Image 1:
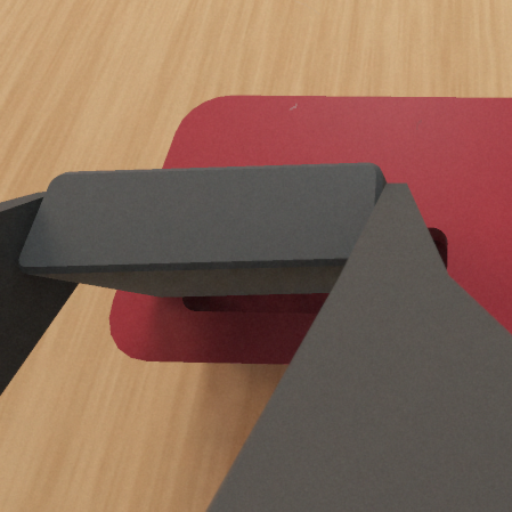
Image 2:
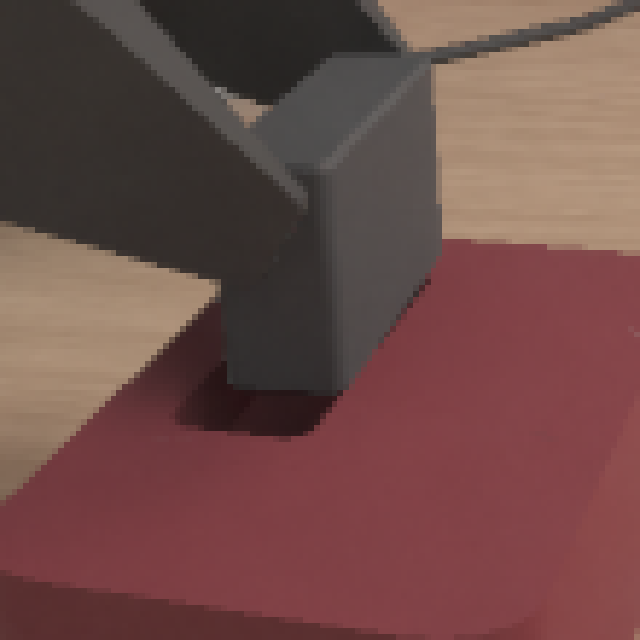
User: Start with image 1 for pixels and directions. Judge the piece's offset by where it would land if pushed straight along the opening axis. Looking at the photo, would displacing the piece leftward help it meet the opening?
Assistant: No

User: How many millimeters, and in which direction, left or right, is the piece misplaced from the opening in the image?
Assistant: 6.7 mm, left

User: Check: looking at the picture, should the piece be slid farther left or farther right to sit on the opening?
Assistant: Farther right

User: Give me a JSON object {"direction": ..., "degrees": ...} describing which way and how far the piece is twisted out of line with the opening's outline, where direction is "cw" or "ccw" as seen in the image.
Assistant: {"direction": "ccw", "degrees": 2.4}

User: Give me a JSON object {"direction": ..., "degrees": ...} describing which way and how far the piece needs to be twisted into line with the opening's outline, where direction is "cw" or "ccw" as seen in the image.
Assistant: {"direction": "cw", "degrees": 2.4}

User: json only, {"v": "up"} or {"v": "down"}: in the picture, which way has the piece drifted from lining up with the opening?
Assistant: {"v": "up"}

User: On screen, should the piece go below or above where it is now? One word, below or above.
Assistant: below

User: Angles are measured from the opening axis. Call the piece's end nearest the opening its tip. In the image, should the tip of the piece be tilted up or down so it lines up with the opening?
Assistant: down

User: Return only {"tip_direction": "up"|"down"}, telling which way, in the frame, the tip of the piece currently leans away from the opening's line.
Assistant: {"tip_direction": "up"}
